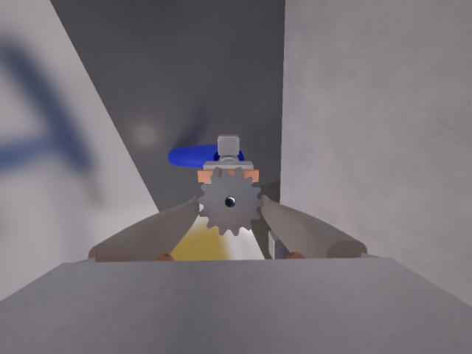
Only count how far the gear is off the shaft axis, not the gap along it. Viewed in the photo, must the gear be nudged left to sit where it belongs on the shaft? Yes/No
Yes
